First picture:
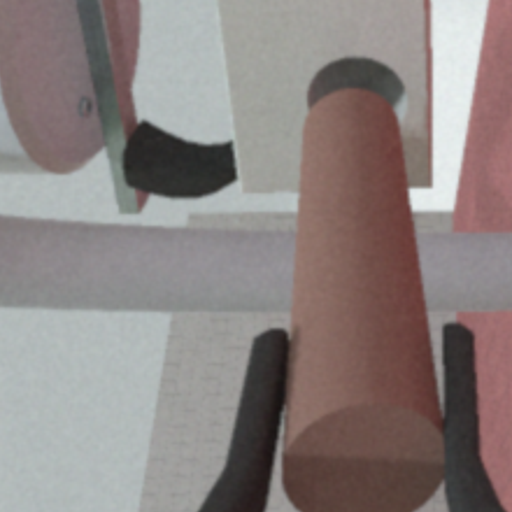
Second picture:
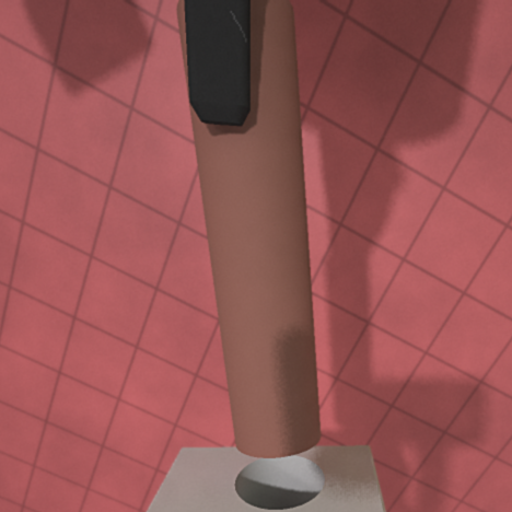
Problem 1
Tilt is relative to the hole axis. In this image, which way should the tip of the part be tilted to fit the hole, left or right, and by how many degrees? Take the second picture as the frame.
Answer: Left, 2 degrees
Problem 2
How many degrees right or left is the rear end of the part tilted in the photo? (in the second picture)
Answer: 2° left.
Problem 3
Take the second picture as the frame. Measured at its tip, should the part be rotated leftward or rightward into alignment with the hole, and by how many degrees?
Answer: Leftward, 2°
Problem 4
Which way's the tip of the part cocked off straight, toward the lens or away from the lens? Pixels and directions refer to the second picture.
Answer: Toward
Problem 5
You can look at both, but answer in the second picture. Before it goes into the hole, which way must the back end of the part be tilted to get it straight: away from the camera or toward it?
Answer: The back end must be tilted 7° toward the camera.
